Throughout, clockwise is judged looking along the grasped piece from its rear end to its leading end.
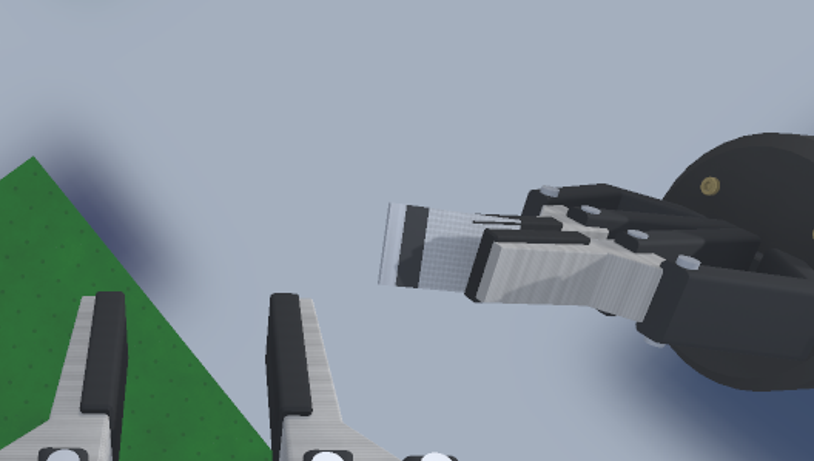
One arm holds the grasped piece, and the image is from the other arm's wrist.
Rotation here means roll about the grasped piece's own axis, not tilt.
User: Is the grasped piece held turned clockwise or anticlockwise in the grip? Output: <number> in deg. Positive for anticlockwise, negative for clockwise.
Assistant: -18.5
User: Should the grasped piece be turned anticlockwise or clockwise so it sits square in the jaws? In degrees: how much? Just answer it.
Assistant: 18.5° anticlockwise
